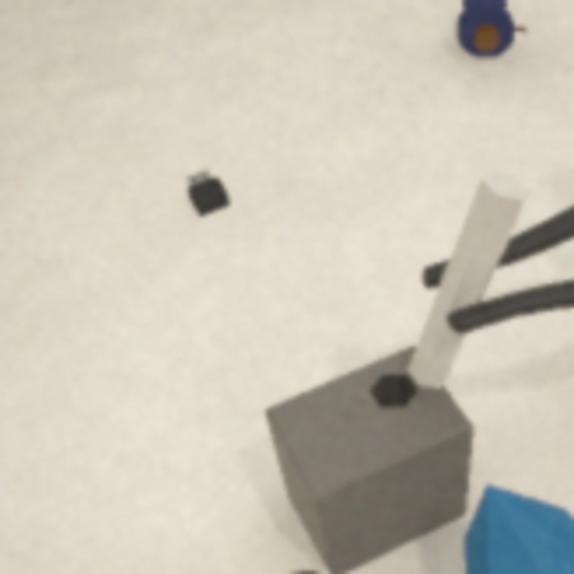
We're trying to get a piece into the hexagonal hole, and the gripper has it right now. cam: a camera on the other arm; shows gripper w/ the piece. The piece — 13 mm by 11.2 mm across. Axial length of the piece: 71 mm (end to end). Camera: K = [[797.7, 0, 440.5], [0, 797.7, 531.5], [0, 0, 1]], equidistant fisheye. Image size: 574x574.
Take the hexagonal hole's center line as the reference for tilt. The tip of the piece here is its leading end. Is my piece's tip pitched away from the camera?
No.
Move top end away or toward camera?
toward
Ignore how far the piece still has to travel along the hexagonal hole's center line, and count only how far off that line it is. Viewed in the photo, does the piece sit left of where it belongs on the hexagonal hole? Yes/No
No
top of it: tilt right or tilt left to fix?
left
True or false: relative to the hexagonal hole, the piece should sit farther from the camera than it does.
False
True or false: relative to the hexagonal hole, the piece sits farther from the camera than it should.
True
